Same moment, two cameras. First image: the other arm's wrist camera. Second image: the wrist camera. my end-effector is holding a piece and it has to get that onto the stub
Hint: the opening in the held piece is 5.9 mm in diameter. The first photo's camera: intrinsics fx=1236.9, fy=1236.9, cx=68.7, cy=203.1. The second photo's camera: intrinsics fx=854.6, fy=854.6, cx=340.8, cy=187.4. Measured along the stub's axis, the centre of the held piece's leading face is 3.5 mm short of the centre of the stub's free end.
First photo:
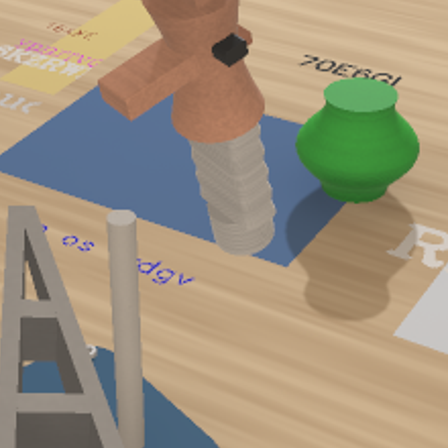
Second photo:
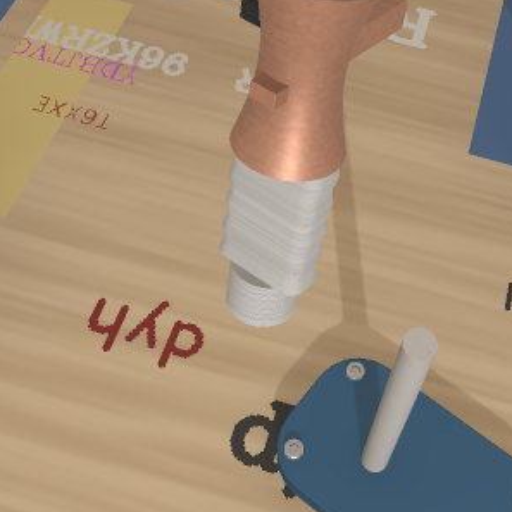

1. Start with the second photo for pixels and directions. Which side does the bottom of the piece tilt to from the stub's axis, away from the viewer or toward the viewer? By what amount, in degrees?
16.3 degrees toward
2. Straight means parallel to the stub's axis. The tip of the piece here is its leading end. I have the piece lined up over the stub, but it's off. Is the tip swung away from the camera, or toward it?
Toward the camera.
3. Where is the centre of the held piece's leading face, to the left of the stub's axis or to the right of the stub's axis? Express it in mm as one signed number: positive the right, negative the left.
-24.7
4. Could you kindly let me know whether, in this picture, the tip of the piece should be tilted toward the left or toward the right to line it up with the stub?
The tip should be tilted toward the right.
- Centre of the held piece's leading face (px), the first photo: (244, 233)
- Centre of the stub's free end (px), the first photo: (121, 217)
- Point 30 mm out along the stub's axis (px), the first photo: (114, 71)
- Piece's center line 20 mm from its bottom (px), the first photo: (227, 152)
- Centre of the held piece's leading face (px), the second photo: (260, 301)
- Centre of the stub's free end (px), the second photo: (420, 343)
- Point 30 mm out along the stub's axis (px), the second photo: (460, 241)
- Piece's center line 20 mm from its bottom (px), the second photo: (278, 199)
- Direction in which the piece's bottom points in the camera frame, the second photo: [-0.18, 0.76, 0.63]
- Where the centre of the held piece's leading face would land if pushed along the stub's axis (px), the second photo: (260, 311)
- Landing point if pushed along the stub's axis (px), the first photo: (244, 250)
